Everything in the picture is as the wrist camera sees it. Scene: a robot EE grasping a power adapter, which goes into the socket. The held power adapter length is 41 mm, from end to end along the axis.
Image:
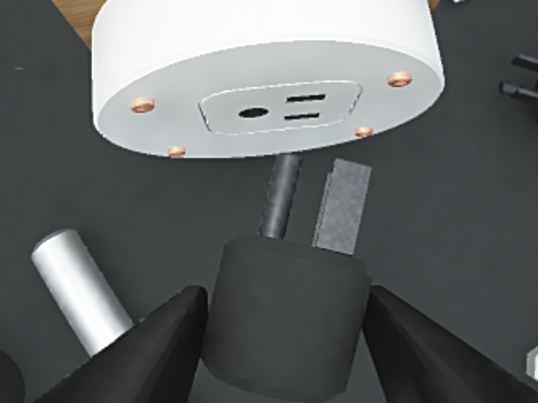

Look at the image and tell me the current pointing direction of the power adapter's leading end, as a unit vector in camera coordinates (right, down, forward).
[0.23, -0.97, 0.03]
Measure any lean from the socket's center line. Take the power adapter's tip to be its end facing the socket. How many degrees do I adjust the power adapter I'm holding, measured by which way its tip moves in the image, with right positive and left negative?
-19°
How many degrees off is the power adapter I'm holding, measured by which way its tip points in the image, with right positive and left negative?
19°
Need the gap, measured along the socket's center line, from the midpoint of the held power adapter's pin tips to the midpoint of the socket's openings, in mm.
16 mm
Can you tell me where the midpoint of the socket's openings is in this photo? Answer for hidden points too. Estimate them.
(280, 110)
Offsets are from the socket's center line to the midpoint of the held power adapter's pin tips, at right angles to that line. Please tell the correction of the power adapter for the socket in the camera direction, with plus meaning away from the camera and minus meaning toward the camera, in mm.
+15 mm
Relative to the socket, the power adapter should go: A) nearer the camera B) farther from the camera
B
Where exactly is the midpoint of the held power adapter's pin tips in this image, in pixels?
(321, 162)
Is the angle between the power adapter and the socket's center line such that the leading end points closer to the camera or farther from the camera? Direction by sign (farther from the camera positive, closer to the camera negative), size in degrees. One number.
+2
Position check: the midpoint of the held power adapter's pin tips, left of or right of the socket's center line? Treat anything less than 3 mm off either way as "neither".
Right
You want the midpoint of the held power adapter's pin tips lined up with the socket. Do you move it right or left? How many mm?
Left, 7 mm
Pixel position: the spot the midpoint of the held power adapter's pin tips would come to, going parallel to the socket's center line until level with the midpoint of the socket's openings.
(310, 82)
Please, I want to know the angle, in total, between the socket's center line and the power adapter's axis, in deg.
20°
